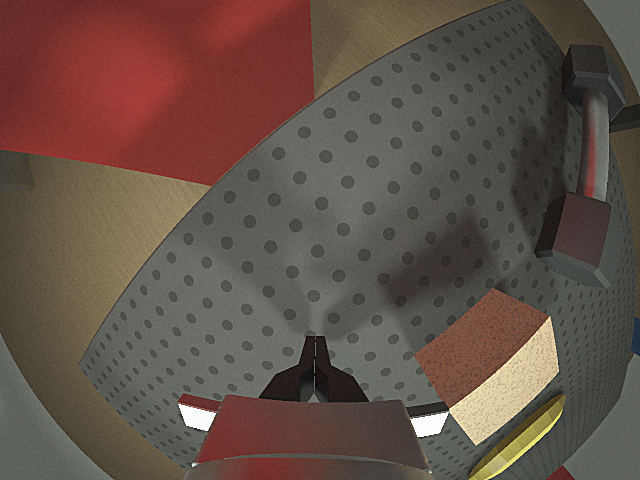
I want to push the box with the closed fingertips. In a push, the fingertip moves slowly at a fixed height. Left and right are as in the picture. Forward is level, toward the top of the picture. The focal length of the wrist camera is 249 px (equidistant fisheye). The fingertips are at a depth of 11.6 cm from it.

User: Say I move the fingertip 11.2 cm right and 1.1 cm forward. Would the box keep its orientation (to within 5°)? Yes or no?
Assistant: No
